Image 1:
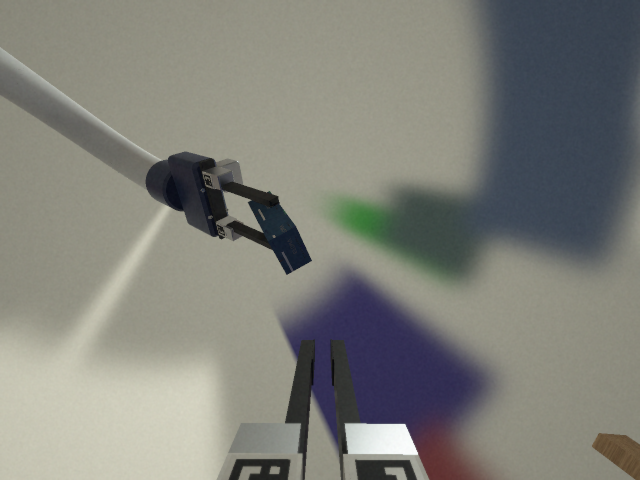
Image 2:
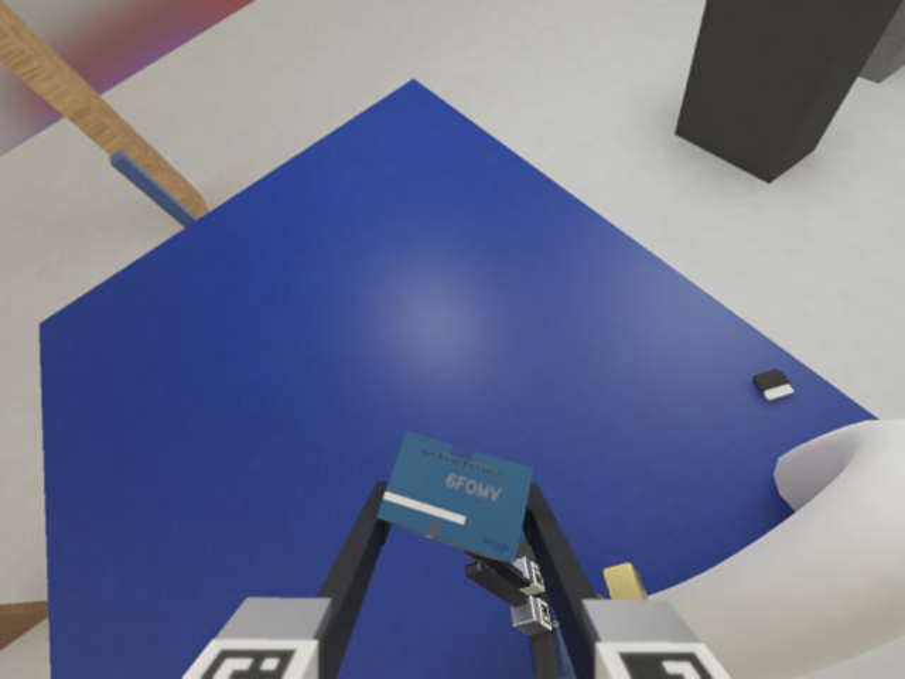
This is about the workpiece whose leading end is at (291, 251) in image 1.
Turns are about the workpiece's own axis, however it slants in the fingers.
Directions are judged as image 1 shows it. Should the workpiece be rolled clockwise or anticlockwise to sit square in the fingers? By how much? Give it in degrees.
clockwise, 16°
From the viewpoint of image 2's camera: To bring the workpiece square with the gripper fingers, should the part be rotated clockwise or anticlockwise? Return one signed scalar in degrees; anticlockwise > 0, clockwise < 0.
16
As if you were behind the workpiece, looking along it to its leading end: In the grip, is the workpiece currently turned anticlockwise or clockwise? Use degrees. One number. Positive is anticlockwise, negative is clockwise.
-16
